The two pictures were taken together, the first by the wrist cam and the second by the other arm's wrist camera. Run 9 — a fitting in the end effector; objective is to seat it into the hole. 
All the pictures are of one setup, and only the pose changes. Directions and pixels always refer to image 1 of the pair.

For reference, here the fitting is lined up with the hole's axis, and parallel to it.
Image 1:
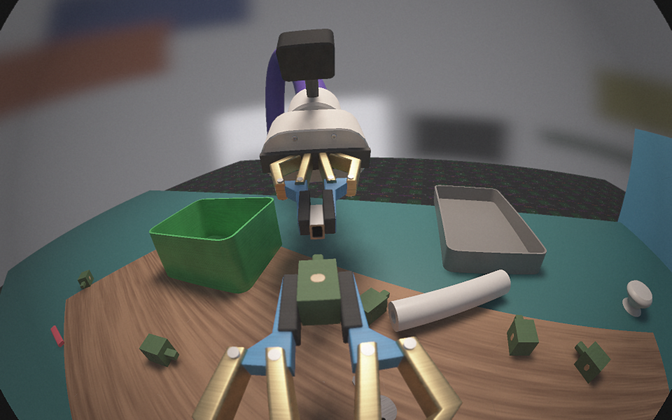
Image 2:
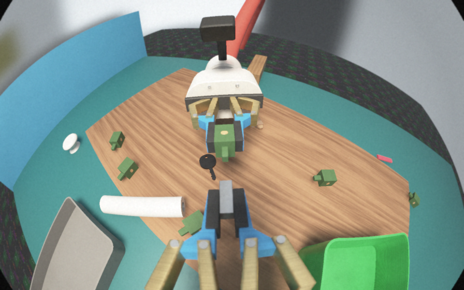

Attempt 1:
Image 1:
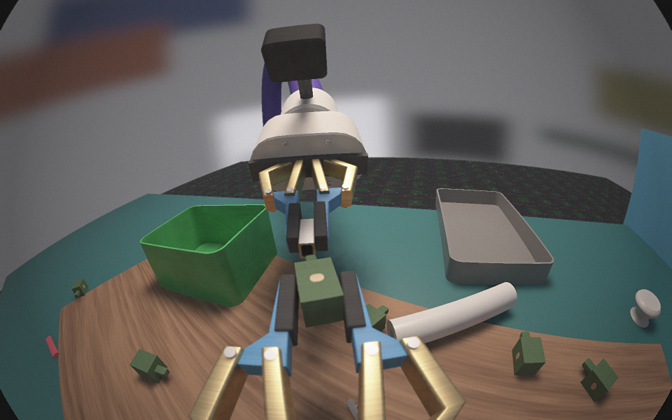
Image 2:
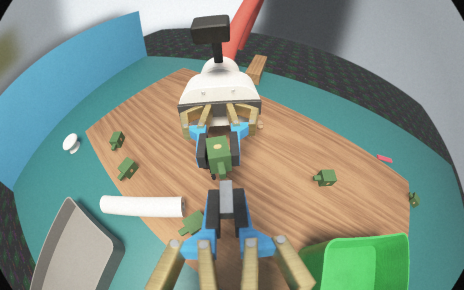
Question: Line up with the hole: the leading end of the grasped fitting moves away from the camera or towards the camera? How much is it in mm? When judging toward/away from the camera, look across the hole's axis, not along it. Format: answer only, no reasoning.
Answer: Away, 0.3 mm
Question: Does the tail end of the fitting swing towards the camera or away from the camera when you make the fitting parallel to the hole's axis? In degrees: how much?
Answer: Away, 1°
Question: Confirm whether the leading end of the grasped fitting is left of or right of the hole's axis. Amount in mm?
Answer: Right, 2.0 mm
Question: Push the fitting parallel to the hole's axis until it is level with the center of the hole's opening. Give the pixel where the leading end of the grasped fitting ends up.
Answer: (310, 250)
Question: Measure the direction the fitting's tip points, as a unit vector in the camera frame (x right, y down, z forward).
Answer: [-0.23, -0.48, 0.84]

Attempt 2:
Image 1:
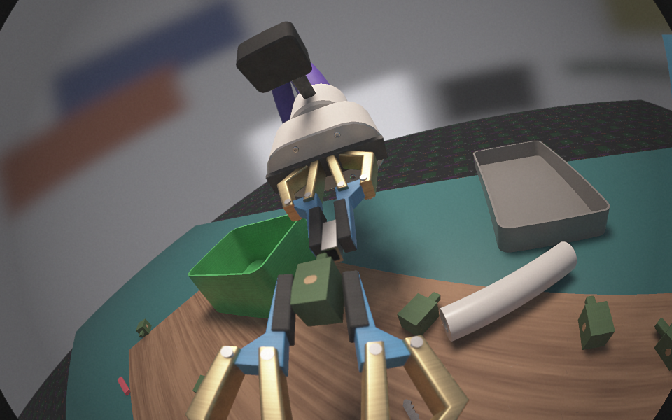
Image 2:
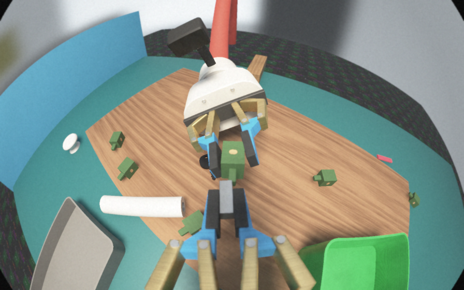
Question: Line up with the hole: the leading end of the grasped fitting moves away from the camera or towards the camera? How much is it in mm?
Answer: Towards, 1.4 mm
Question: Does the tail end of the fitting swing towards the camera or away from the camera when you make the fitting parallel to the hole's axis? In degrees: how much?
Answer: Towards, 2°
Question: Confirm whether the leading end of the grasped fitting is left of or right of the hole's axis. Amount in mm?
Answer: Left, 4.1 mm
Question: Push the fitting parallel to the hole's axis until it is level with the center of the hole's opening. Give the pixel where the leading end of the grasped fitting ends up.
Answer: (324, 257)
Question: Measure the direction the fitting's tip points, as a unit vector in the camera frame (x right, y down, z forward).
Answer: [0.07, -0.54, 0.84]
